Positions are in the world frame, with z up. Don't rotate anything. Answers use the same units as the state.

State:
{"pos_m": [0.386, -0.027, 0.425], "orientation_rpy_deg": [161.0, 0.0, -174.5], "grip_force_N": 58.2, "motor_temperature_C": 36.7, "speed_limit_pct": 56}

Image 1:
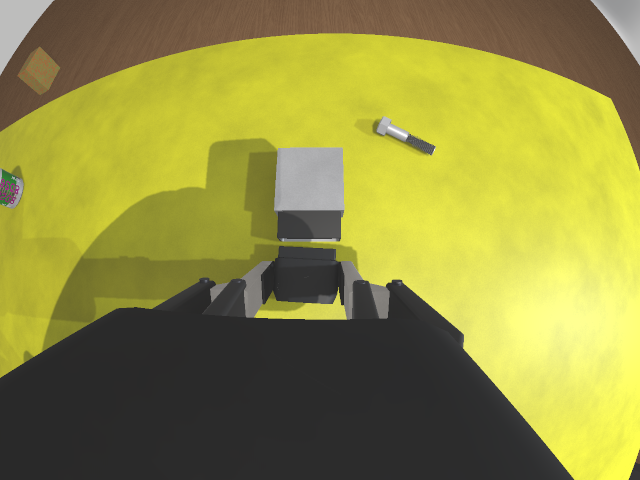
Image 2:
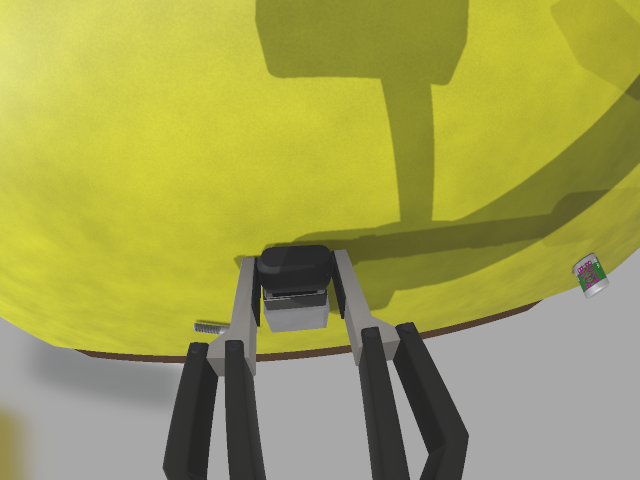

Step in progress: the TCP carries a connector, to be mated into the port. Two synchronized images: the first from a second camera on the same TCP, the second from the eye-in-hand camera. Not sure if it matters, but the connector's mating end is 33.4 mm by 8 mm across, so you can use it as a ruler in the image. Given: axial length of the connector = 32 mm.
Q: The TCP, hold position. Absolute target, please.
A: [0.386, -0.027, 0.425]
